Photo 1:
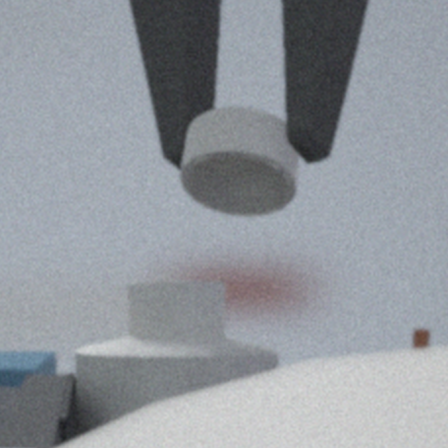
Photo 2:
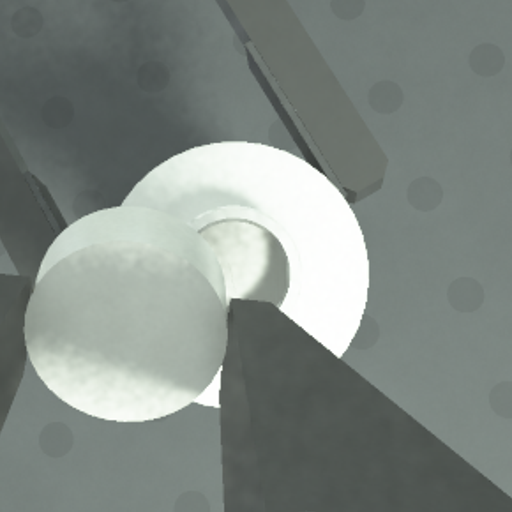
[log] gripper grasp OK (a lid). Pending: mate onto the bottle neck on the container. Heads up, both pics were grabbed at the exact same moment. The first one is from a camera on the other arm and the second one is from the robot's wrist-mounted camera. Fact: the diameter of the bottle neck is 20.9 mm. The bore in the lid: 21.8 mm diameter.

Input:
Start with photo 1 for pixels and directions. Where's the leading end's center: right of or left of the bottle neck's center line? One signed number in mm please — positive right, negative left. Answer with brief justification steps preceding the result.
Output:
Leading end at [238, 186], bottle neck at [176, 282]
Gap along the axis ≈ 20.5 mm
Pushed straight on, it lands at [239, 281]
Its miss has a component of 63.3 px right
Scale that way ≈ 4.66 px/mm
Offset = 63.3 / 4.66 = 13.6 mm
=> +13.6
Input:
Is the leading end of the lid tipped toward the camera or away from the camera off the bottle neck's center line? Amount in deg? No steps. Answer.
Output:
toward, 24°
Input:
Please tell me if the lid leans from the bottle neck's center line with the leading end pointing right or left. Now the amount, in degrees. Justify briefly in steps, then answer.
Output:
Leading end at [238, 186]
10 mm back along its center line: [242, 149]
If it were straight, that would be at [236, 140]
The difference has a component of 6.3 px right
At about 4.57 px/mm, that's 6.3 / 4.57 = 1.4 mm
Its back end leans asin(1.4 / 10) = 8° that way, so its leading end points left
=> left, 8°
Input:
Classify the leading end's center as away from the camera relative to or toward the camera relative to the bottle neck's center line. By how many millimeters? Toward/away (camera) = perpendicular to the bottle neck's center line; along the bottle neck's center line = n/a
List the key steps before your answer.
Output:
Leading end at [238, 186], bottle neck at [176, 282]
Gap along the axis ≈ 20.5 mm
Pushed straight on, it lands at [239, 281]
Its miss has a component of 0.6 px toward the camera
Scale that way ≈ 0.2 px/mm
Offset = 0.6 / 0.2 = 3.0 mm
=> toward, 3.0 mm
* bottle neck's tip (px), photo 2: [233, 274]
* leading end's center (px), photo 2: [131, 293]
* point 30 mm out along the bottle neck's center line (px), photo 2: [233, 273]
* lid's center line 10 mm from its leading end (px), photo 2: [126, 328]
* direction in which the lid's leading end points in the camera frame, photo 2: [0.04, -0.40, 0.92]
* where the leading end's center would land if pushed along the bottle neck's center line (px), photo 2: [144, 291]
